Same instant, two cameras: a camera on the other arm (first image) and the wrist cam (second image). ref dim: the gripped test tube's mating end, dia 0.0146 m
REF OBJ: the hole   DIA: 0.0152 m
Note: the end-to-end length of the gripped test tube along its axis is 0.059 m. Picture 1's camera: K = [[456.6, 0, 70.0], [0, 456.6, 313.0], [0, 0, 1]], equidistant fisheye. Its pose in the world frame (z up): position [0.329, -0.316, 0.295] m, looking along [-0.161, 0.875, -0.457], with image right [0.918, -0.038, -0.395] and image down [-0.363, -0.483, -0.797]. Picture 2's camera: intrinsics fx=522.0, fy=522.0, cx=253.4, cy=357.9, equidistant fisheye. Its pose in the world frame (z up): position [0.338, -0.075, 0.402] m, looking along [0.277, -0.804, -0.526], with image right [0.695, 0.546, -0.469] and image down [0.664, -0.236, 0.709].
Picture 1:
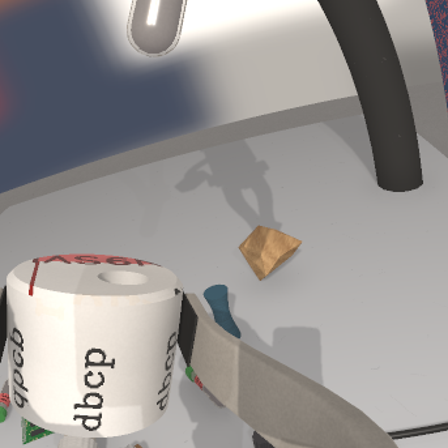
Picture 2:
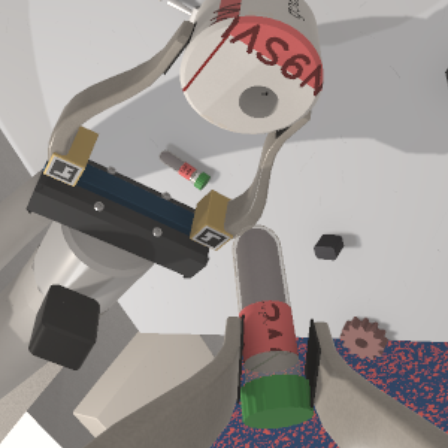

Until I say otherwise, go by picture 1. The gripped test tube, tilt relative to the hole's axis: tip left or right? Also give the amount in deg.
left, 9°
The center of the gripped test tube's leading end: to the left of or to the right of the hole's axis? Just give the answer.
right
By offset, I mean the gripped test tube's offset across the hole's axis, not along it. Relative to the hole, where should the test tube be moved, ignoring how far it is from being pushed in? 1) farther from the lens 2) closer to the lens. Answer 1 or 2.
1
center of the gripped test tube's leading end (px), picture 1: (148, 55)
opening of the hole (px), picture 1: (123, 277)
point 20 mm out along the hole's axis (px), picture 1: (127, 208)
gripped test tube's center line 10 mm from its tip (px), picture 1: (155, 22)
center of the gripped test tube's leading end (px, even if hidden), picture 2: (254, 230)
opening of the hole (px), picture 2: (258, 102)
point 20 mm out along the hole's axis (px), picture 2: (256, 132)
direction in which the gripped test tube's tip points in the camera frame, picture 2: [-0.10, -0.91, 0.40]
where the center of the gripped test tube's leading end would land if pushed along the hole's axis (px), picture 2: (260, 112)
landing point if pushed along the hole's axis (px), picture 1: (137, 281)
